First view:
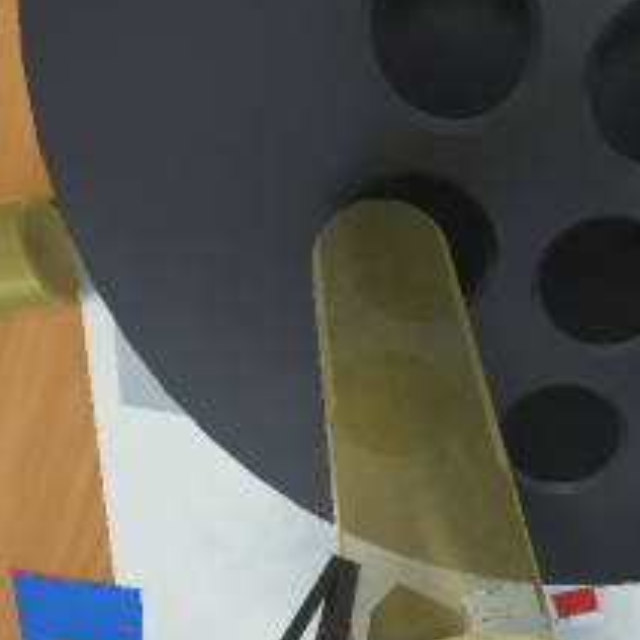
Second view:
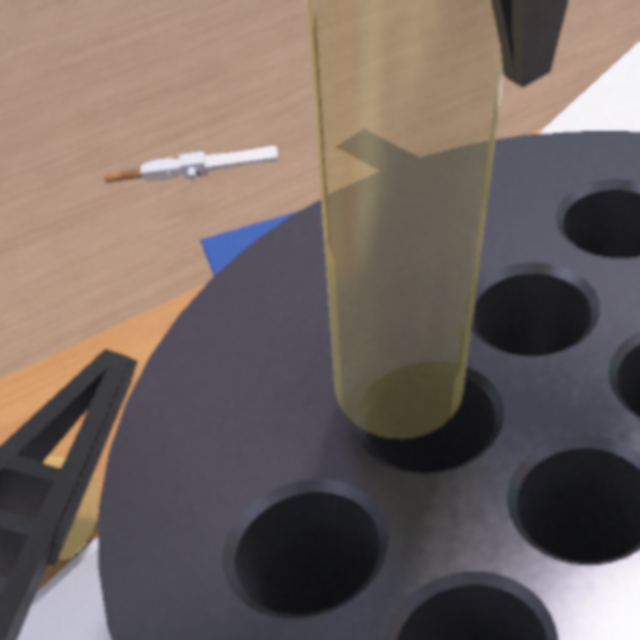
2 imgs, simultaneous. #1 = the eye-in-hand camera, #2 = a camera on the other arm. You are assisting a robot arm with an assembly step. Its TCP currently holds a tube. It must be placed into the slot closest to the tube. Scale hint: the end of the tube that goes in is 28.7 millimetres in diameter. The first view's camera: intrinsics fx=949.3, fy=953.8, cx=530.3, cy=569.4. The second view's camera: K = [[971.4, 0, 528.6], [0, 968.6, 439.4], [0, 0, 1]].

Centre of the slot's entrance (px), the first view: (418, 251)
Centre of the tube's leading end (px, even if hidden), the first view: (381, 262)
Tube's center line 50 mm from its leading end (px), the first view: (409, 411)
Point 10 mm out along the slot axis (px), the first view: (415, 273)
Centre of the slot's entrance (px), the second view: (430, 414)
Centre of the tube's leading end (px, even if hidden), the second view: (399, 386)
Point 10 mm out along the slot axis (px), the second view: (425, 386)
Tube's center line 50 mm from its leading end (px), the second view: (403, 234)
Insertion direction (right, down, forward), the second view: [0.02, 0.62, 0.78]
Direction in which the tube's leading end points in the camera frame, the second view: [-0.13, 0.51, 0.85]
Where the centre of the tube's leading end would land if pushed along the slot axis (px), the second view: (402, 404)
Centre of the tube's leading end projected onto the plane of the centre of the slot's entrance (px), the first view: (384, 248)
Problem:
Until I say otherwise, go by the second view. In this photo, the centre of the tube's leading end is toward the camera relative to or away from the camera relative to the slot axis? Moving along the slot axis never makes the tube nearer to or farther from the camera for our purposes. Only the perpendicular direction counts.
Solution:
Away
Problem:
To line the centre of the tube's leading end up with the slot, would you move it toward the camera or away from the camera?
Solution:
Toward
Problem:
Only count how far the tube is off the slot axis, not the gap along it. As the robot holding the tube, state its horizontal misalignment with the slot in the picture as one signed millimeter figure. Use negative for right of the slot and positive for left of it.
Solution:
+5.8 mm
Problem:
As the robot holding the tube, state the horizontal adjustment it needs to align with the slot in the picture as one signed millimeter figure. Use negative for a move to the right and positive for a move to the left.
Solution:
-5.8 mm
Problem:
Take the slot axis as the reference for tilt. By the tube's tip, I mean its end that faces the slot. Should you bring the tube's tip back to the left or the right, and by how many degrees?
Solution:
The right, 7°
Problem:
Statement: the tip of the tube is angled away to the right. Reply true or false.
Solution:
false
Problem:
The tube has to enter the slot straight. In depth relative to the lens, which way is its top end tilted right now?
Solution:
Toward the lens
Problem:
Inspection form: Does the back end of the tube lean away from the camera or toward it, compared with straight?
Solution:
The back end leans 9° toward the camera.
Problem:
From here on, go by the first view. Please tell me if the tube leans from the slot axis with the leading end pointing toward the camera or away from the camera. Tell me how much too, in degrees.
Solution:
Toward, 1°
